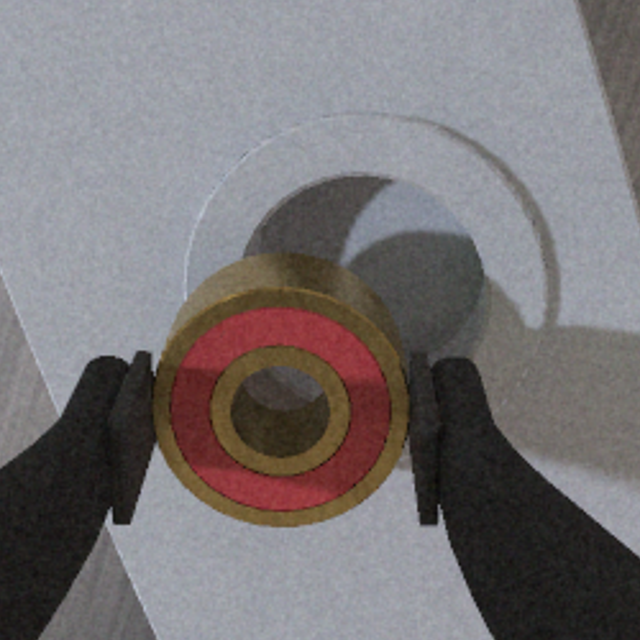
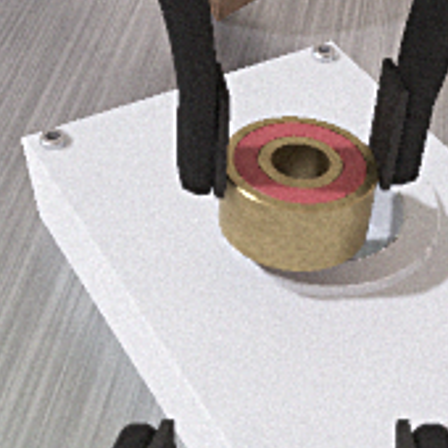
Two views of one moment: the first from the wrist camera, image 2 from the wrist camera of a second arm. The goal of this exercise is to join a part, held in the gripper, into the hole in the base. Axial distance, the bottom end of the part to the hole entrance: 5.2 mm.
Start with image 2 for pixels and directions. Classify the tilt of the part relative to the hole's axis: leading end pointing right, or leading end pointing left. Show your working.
Leading end at [293, 220]
10 mm back along its center line: [298, 178]
If it were straight, that would be at [293, 179]
The difference has a component of 4.8 px right
At about 5.38 px/mm, that's 4.8 / 5.38 = 0.9 mm
Its back end leans asin(0.9 / 10) = 5° that way, so its leading end points left
So: Left
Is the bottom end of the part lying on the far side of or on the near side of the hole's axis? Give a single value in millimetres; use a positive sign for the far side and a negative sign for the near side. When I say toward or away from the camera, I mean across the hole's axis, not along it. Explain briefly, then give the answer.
Image 2: leading end at [293, 220], hole at [330, 209]
Image 1: leading end at [284, 368], hole at [363, 296]
Let g be the gap along the axis, d the offset away from image 2's camera, and s the offset to the right in image 2
s ≈ -7.2 mm
In image 2 it looks -2.4 mm out along the axis: 0.76 g + 0.65 d + 0.01 s = -2.4
In image 1 it looks 10.6 mm out along the axis: 0.32 g - 0.95 d + 0.01 s = 10.6
Solving: g = 5.1 mm, d = -9.5 mm
So: -9.5
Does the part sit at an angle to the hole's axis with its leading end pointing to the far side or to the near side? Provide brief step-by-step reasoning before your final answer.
Leading end at [293, 220]
10 mm back along its center line: [298, 178]
If it were straight, that would be at [293, 179]
The difference has a component of 1.2 px to the far side
At about 3.43 px/mm, that's 1.2 / 3.43 = 0.3 mm
Its back end leans asin(0.3 / 10) = 2° that way, so its leading end points to the near side
So: Near side
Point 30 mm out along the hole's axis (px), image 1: [342, 389]
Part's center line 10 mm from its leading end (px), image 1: [281, 399]
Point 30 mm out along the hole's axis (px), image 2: [334, 82]
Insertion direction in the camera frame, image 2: [-0.03, 0.67, 0.74]
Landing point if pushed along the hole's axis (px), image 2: [293, 240]
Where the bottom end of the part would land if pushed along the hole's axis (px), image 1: [289, 353]
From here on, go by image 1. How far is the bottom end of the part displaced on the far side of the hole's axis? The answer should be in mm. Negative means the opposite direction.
9.9
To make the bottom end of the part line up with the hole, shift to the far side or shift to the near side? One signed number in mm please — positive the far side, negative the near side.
-9.9
